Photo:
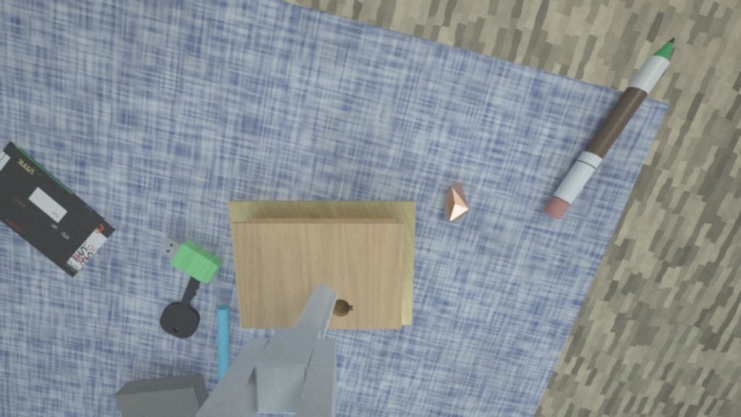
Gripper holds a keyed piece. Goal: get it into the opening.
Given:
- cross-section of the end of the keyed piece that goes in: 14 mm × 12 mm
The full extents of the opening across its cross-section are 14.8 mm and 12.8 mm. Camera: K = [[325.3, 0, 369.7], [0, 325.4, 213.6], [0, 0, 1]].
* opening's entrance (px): (340,308)
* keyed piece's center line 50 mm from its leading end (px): (305,335)
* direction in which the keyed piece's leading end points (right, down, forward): [0.01, -0.11, 0.99]
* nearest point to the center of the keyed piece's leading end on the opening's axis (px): (336,331)
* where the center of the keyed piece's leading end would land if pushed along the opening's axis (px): (329,274)
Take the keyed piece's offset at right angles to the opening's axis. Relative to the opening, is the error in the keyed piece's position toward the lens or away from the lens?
Toward the lens
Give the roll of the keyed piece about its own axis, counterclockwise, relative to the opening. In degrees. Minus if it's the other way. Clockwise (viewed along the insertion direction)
0
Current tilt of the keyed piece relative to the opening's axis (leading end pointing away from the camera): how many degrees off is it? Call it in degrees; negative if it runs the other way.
7
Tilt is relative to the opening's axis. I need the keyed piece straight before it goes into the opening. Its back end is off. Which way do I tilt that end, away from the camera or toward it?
Away from the camera.
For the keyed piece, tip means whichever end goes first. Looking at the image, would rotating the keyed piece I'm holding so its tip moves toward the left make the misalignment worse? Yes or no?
No
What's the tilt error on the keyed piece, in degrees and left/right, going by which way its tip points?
2° right
